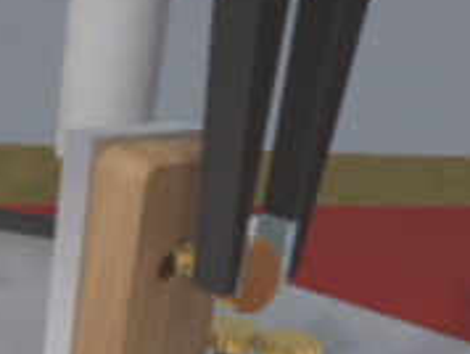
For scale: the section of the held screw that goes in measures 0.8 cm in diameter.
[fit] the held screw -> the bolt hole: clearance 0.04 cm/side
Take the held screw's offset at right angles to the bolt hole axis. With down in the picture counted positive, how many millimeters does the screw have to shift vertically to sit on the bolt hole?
3.9 mm
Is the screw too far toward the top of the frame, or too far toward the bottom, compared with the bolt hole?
Too far toward the top
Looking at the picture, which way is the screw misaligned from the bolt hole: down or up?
Up
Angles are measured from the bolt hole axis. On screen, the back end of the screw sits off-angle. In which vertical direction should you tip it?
Down
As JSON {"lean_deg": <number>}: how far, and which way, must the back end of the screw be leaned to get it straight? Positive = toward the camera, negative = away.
{"lean_deg": -10.2}
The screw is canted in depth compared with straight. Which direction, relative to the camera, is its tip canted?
Away from the camera
